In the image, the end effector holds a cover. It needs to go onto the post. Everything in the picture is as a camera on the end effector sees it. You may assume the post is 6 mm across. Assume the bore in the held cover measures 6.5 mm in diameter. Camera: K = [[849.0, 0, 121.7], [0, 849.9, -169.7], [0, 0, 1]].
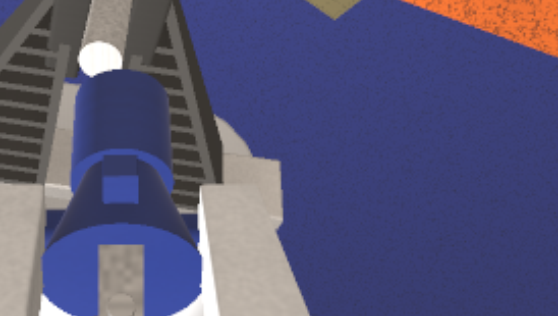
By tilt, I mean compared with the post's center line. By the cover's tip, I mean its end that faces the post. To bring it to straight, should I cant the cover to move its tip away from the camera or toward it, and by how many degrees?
Tip away from the camera, 10°
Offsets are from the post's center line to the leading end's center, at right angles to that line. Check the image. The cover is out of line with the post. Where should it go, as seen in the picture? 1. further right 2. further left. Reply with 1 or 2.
2
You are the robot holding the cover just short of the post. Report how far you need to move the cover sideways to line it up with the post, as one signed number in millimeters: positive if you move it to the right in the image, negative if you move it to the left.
-3.6 mm
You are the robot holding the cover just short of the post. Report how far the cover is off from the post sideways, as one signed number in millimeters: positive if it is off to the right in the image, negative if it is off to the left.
+3.6 mm
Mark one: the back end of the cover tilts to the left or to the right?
right
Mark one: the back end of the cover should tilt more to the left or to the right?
left
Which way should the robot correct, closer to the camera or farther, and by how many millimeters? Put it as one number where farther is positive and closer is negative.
+1.6 mm
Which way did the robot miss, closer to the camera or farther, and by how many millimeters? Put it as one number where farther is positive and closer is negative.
-1.6 mm
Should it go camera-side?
No.
